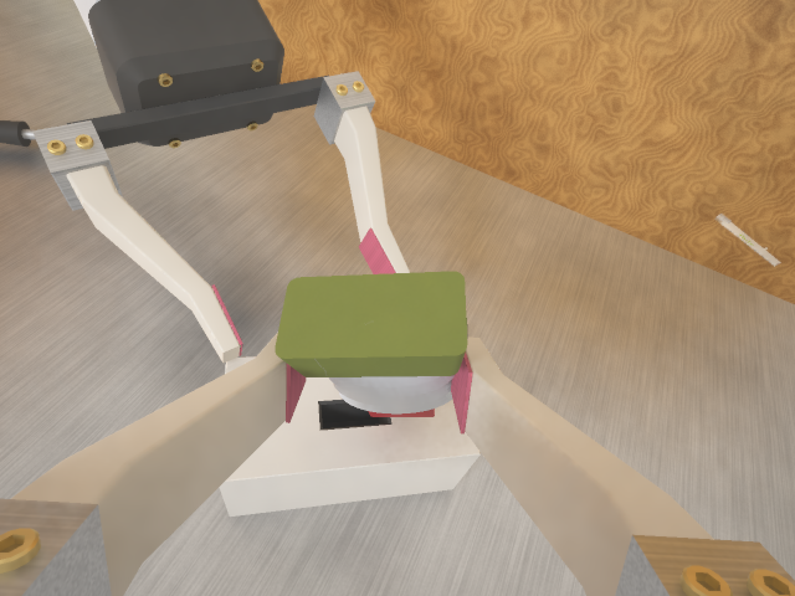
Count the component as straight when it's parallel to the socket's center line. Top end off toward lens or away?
toward
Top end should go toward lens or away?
away
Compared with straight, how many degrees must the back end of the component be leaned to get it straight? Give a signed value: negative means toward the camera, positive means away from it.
+12.1°
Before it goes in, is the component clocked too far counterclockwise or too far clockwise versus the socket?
clockwise
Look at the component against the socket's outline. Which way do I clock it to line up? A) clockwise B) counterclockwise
B
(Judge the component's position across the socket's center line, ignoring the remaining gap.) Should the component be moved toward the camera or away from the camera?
toward the camera
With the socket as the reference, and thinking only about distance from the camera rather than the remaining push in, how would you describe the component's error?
Further from the camera than the target
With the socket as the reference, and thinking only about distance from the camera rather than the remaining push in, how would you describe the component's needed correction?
Closer to the camera
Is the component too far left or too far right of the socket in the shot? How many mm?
Right, 15 mm
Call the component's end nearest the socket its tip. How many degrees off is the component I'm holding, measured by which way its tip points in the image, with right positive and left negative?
14.5°
